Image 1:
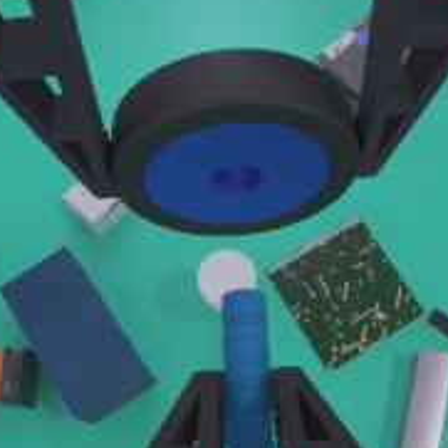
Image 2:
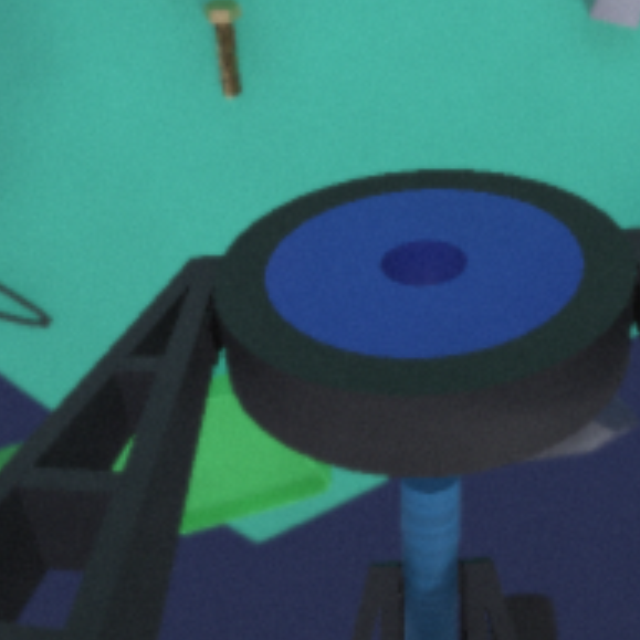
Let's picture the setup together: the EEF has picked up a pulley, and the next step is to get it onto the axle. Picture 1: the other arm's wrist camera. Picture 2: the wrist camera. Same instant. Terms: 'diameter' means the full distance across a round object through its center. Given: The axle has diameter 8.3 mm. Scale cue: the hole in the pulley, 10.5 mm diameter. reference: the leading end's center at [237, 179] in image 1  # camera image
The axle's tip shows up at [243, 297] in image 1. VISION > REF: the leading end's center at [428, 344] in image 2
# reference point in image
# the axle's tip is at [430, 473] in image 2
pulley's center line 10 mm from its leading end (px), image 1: [233, 138]
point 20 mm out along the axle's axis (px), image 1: [239, 204]
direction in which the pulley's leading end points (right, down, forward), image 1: [0.04, 0.82, -0.57]
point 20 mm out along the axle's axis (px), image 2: [429, 364]
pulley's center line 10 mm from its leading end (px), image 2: [424, 278]
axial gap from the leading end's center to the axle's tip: 24.7 mm
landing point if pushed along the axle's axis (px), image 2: [429, 482]
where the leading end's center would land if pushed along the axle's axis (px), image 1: [243, 293]
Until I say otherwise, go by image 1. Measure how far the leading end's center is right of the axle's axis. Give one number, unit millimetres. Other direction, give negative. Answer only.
-0.1
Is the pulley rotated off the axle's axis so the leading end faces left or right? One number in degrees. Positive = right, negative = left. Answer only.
2
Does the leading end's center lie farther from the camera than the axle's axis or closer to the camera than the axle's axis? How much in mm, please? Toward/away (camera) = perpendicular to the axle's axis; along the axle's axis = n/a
closer, 2.0 mm
